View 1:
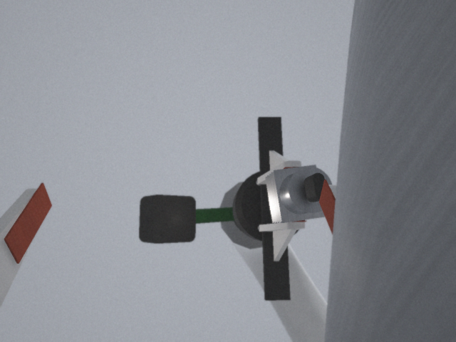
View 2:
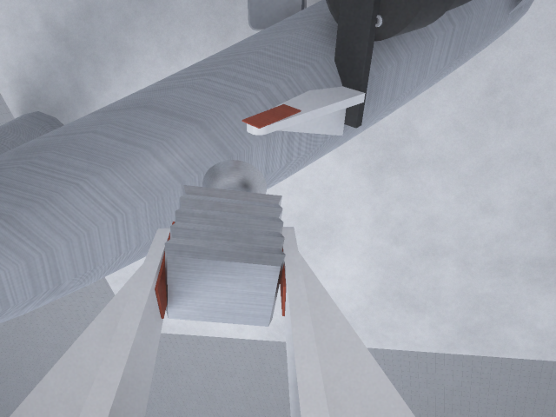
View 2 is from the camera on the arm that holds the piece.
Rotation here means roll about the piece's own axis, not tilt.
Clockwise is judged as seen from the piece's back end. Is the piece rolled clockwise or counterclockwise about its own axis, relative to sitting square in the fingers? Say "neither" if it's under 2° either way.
clockwise
